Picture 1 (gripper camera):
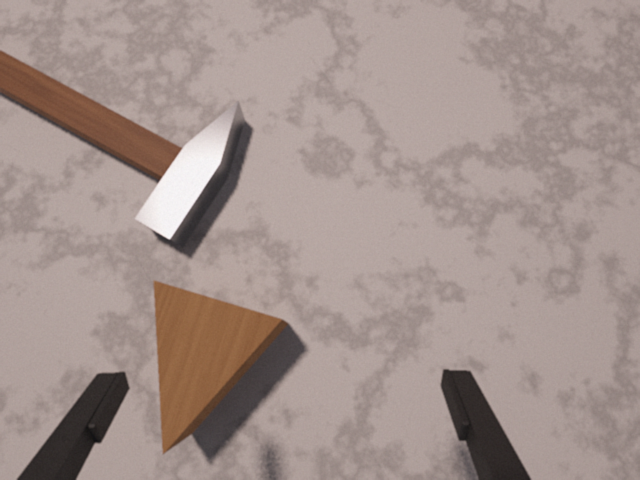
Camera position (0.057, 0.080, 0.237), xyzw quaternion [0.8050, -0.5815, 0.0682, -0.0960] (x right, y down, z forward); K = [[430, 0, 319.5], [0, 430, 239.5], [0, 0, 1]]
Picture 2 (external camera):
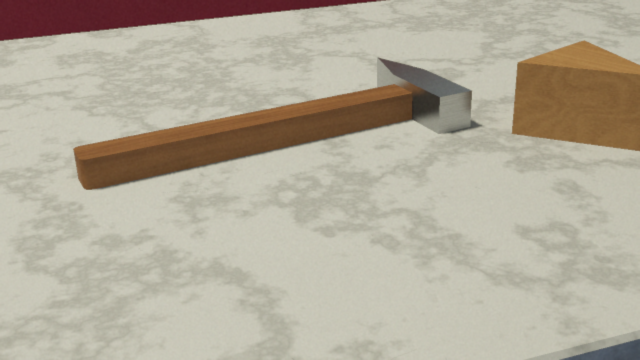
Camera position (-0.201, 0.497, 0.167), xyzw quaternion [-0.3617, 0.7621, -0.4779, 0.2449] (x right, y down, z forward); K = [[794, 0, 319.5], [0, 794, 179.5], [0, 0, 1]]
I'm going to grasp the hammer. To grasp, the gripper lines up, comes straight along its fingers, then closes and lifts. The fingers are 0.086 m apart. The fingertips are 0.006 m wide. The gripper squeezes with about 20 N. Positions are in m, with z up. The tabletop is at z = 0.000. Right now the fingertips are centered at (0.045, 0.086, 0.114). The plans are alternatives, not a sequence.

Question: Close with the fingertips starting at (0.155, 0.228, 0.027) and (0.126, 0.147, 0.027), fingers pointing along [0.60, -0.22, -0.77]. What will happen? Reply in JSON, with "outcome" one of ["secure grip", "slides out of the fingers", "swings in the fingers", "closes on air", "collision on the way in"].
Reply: {"outcome": "closes on air"}

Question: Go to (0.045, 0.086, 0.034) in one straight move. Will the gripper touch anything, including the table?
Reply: Yes.

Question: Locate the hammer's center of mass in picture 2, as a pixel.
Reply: (401, 99)
